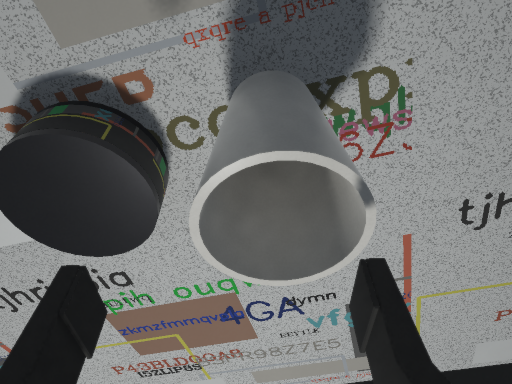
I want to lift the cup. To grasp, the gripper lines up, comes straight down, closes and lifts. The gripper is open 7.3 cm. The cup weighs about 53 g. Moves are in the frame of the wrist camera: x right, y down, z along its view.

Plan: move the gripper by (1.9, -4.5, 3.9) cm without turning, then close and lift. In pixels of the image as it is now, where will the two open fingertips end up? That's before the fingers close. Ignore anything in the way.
(188, 148) and (374, 144)

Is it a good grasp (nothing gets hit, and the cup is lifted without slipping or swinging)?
Yes

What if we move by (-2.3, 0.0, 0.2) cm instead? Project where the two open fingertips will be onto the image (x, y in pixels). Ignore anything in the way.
(22, 287) and (273, 282)

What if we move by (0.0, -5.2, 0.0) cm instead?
(97, 109) and (353, 102)

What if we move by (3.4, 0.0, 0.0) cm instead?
(216, 289) and (472, 283)

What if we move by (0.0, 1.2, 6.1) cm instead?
(155, 281) and (317, 277)

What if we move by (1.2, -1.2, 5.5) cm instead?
(180, 229) and (347, 225)
